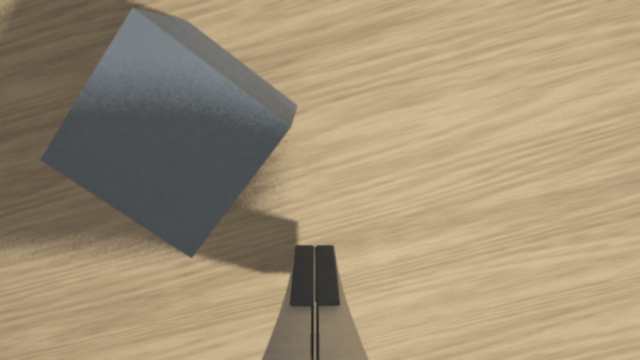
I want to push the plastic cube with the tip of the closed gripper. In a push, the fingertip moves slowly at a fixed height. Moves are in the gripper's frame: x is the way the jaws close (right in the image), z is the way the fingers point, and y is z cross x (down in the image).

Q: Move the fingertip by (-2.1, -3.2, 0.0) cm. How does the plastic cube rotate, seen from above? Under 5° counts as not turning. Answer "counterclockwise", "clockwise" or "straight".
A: straight

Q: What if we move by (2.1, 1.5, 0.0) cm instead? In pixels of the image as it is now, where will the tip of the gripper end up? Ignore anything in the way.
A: (386, 317)
